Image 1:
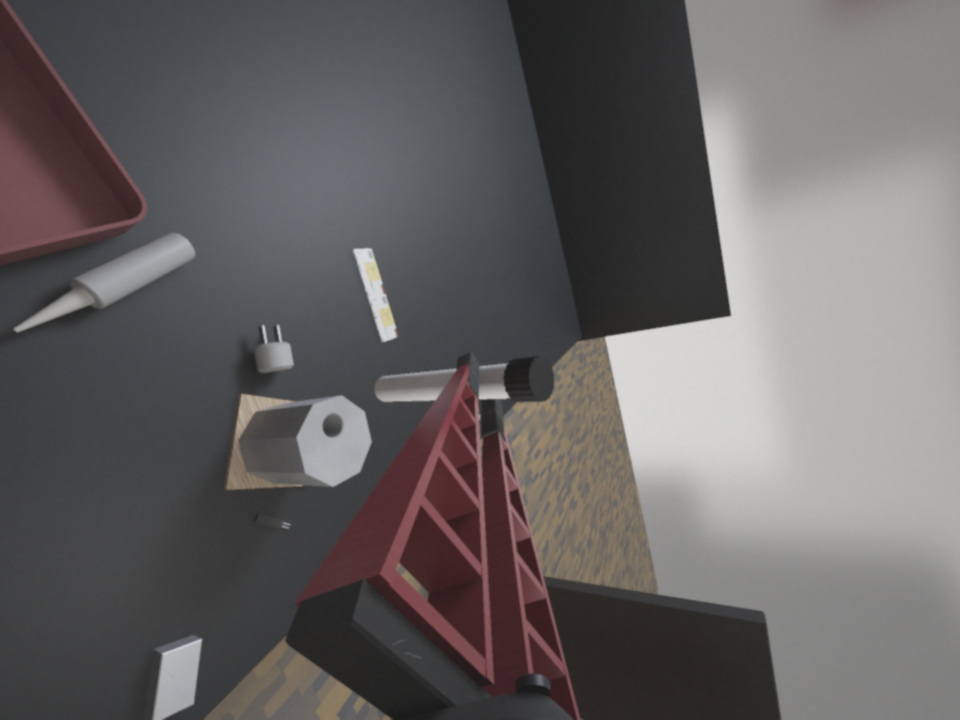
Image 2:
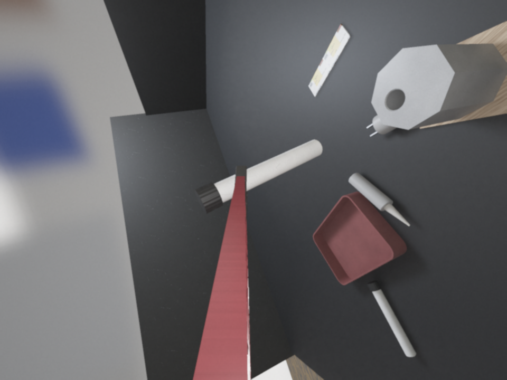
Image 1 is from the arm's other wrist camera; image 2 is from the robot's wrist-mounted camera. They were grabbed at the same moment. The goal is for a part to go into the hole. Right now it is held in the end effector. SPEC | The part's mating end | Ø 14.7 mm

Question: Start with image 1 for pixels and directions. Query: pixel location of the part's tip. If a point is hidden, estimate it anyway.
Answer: (384, 388)

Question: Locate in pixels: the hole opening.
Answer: (333, 425)

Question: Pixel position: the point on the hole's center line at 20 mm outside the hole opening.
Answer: (351, 424)

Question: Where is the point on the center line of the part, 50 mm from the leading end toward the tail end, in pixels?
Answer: (441, 385)

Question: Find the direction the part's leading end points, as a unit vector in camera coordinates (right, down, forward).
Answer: [-0.74, 0.09, 0.67]

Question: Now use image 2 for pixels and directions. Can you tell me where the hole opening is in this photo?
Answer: (394, 100)

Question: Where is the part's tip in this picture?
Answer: (316, 147)

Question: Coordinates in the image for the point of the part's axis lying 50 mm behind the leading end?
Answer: (270, 168)

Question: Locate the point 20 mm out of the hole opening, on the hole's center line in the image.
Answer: (378, 102)

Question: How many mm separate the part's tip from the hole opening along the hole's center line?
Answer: 79.3 mm

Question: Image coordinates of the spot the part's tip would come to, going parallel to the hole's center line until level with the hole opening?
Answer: (381, 133)

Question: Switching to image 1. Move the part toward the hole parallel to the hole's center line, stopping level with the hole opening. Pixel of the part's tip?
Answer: (302, 400)

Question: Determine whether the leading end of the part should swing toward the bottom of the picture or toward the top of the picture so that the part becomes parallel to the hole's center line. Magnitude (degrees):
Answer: down, 3°

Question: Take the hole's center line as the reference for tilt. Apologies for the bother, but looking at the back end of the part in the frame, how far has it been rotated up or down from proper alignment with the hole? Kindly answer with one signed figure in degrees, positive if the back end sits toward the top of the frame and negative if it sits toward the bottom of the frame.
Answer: -3°

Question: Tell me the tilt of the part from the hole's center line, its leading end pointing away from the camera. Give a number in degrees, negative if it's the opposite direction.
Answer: 11

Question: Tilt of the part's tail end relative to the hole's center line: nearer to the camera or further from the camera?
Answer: nearer

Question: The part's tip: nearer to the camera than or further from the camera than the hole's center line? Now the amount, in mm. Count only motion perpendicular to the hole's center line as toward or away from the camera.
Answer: nearer, 24.2 mm

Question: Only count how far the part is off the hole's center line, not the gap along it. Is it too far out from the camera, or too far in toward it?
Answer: Too far in toward the camera, 24.2 mm.

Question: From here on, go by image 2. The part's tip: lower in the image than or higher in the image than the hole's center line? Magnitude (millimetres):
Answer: lower, 28.8 mm

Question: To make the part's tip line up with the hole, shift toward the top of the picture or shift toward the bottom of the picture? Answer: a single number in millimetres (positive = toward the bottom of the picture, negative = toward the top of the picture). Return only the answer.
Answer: -28.8

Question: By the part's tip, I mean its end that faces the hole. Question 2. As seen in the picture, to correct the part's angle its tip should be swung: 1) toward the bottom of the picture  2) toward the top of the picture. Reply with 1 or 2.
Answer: 1

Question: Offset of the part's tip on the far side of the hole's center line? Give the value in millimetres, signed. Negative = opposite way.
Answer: 13.4

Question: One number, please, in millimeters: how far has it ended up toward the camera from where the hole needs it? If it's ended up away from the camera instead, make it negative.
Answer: -13.4 mm
